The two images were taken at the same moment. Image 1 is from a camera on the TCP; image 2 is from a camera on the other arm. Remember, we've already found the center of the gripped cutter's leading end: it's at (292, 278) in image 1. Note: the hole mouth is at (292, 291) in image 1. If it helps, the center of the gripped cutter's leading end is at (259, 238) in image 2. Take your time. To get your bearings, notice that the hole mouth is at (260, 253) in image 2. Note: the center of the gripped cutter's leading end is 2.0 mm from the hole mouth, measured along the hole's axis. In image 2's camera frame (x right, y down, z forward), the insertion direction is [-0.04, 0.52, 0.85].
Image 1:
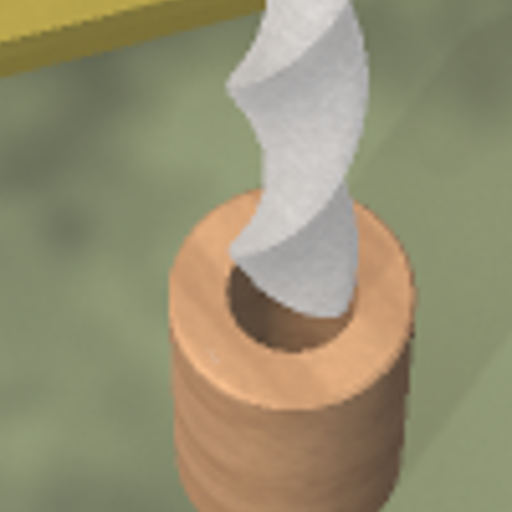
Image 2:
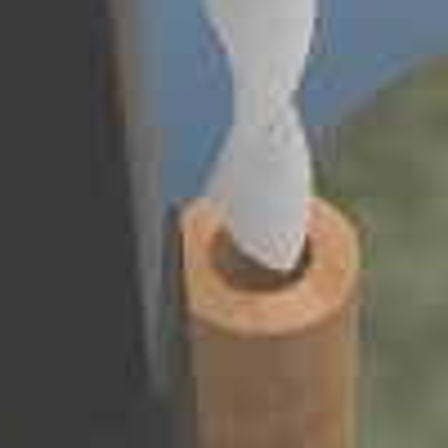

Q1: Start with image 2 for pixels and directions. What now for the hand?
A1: It's lined up and straight, so guide it straight in.

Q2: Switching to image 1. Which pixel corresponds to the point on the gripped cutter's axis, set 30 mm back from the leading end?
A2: (297, 61)

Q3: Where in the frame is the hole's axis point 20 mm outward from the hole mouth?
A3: (295, 154)

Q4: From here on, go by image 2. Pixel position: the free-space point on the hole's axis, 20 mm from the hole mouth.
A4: (259, 93)

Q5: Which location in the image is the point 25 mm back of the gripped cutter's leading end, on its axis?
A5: (259, 32)

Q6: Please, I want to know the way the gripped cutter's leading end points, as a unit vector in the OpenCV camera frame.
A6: [-0.04, 0.52, 0.85]

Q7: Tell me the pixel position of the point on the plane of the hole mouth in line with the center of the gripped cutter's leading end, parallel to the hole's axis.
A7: (260, 253)

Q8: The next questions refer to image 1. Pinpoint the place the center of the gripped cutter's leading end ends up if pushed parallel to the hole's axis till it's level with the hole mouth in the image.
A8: (292, 291)

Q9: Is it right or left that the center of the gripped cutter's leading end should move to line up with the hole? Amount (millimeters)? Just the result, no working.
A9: 0.0 mm
